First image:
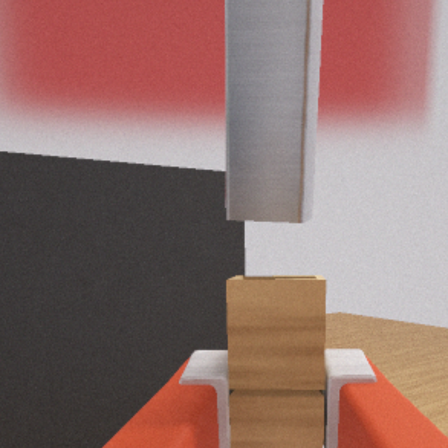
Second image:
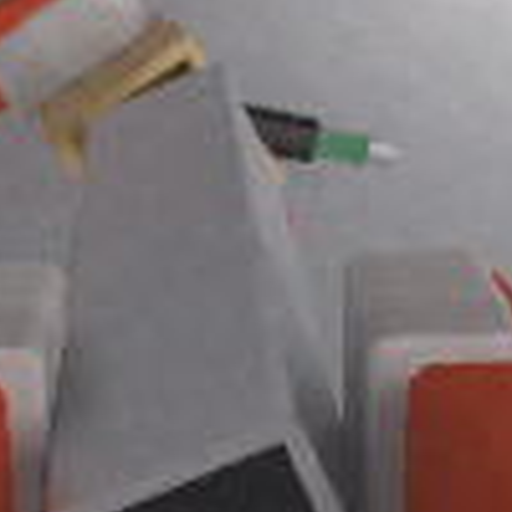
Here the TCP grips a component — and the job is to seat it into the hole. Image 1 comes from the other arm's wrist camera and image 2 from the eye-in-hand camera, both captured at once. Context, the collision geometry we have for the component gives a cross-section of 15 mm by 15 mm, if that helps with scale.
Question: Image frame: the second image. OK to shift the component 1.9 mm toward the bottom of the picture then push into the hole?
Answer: No. Tilt the component's tail end 5 degrees to the right and 6 degrees toward the top of the picture, pivoting on its tip. Turn it 9 degrees anticlockwise, as seen from its tail end. Then make that move, and slide it straight in.

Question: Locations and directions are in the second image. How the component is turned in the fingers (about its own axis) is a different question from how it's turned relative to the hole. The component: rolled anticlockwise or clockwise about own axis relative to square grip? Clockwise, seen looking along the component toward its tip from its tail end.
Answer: Anticlockwise
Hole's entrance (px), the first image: [277, 277]
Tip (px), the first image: [271, 219]
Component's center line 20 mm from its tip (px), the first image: [273, 108]
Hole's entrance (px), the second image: [167, 158]
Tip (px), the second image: [183, 157]
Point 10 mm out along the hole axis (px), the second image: [177, 173]
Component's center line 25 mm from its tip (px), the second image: [189, 232]
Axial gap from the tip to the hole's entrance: 11.5 mm
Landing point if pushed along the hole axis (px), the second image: [171, 140]
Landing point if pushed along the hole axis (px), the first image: [271, 277]
